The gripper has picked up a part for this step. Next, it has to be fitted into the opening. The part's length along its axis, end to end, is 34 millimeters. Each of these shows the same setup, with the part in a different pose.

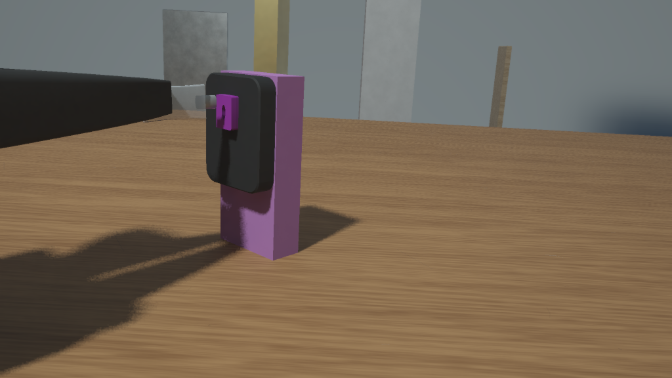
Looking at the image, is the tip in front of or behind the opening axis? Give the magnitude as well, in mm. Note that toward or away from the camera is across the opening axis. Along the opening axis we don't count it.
1.8 mm in front
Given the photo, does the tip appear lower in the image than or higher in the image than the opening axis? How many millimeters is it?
4.8 mm higher
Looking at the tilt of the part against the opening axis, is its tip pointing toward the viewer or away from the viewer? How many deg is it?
2 degrees toward
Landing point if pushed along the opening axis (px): [225, 101]

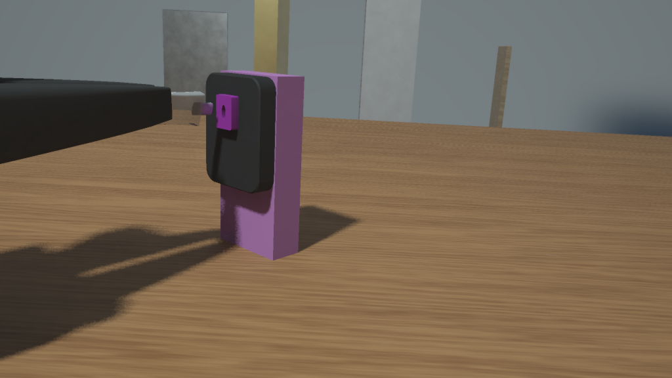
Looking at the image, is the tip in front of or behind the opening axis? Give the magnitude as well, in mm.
6.0 mm behind
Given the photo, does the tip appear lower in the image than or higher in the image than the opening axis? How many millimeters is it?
1.7 mm higher
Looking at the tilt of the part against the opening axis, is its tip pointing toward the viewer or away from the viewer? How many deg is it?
0 degrees
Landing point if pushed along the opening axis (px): [215, 108]

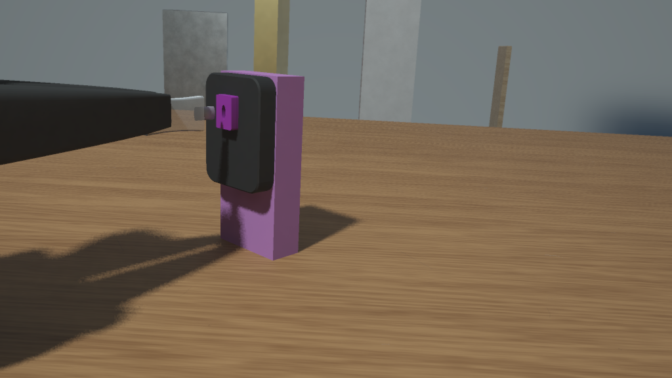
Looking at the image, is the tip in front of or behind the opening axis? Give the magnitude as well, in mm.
0.0 mm
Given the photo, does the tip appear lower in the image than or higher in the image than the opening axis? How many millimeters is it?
0.0 mm
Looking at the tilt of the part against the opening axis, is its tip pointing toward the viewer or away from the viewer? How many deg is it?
0 degrees
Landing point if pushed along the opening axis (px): [223, 112]
